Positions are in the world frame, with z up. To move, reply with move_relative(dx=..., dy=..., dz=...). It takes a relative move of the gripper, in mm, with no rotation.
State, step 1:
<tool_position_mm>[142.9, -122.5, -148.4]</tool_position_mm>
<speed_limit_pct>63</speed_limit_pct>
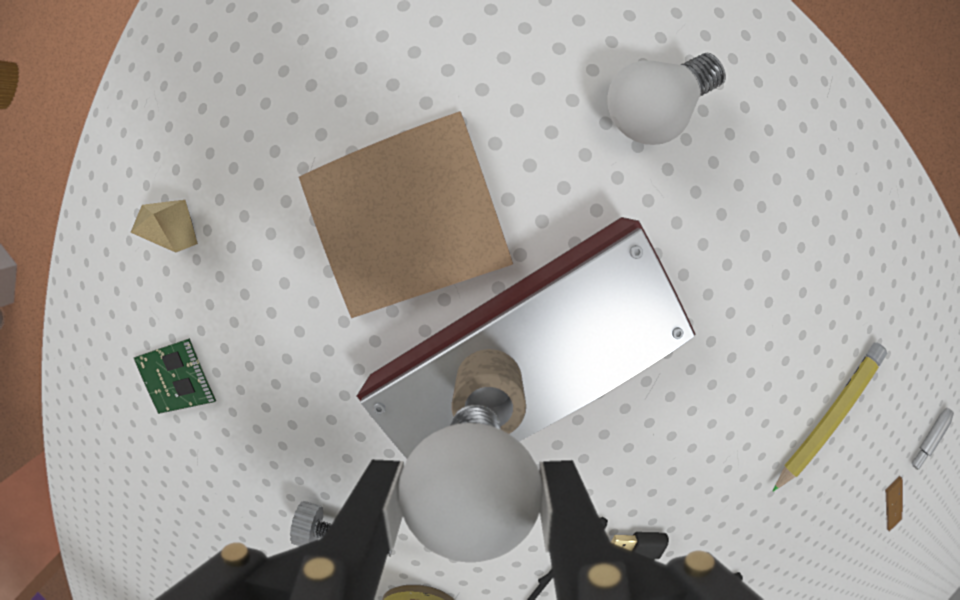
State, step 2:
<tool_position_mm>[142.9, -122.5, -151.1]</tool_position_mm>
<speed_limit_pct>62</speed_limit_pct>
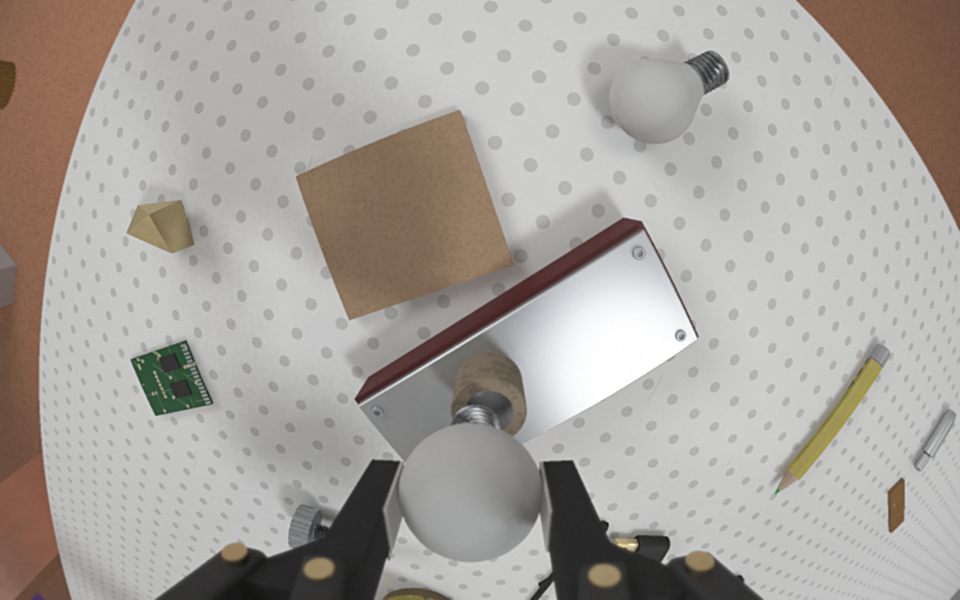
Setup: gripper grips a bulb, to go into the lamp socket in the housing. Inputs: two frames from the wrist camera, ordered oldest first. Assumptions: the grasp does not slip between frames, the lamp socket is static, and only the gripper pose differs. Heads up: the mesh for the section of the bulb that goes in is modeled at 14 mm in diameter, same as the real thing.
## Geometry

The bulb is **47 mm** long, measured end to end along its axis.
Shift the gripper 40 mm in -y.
move_relative(dx=0.0, dy=-40.0, dz=0.0)

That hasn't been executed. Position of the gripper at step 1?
[142.9, -122.5, -148.4]

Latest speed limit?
62%

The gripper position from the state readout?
[142.9, -122.5, -151.1]
